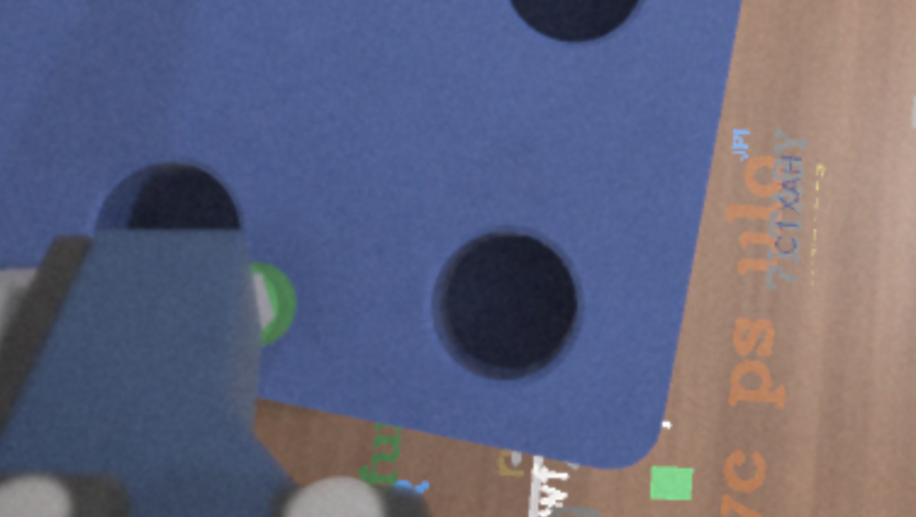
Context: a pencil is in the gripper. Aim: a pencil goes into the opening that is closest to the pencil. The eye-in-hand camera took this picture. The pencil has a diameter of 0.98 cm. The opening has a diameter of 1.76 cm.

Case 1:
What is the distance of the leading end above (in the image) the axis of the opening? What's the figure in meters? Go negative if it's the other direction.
-0.0081
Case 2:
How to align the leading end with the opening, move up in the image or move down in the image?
Up
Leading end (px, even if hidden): x=256, y=304
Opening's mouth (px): x=164, y=234
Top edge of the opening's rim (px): x=168, y=161
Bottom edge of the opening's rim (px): x=160, y=309
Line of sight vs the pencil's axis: 14 degrees
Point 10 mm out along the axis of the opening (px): x=138, y=232
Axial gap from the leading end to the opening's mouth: 0.0017 m
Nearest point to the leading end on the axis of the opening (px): x=160, y=234
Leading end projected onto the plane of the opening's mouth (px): x=259, y=303
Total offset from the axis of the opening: 0.0143 m
